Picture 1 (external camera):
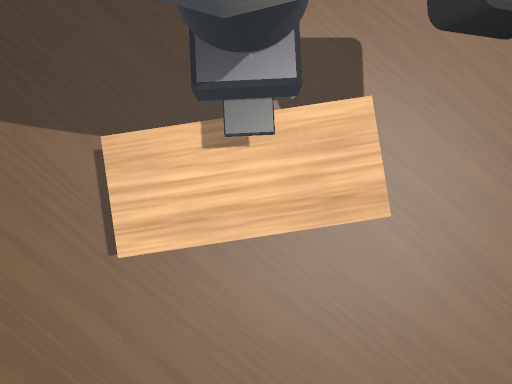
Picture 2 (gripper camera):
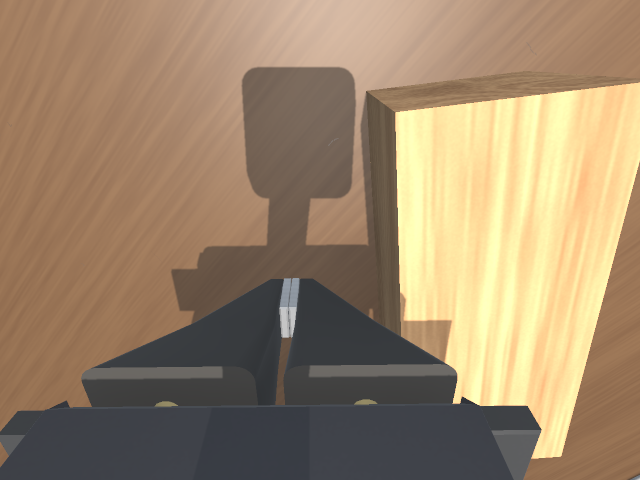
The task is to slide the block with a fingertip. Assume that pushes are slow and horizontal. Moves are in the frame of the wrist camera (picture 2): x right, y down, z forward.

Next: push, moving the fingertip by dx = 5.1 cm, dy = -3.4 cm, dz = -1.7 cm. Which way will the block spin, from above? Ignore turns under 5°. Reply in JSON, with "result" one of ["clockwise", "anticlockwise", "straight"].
{"result": "clockwise"}

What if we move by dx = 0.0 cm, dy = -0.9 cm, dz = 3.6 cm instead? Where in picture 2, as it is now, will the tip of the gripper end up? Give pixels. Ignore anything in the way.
(298, 259)

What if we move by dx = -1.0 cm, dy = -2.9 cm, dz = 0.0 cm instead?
(262, 203)

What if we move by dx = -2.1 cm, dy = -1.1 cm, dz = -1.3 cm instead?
(216, 260)
